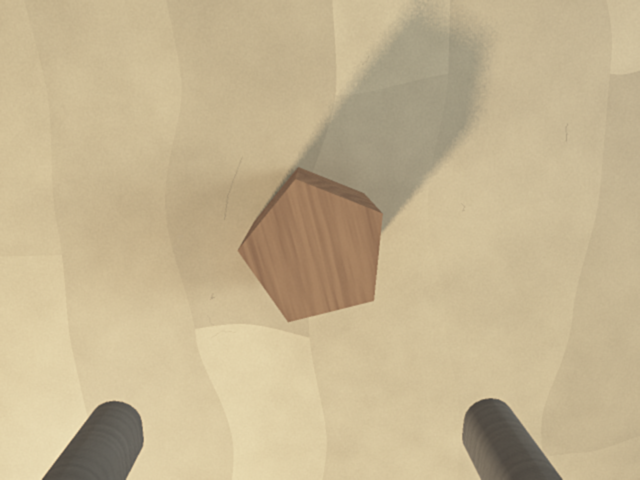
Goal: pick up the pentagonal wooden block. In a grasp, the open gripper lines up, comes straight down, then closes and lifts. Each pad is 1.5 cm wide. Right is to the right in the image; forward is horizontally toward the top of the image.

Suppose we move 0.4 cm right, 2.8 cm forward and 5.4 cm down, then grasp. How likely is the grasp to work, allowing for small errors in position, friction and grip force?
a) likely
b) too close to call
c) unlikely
a
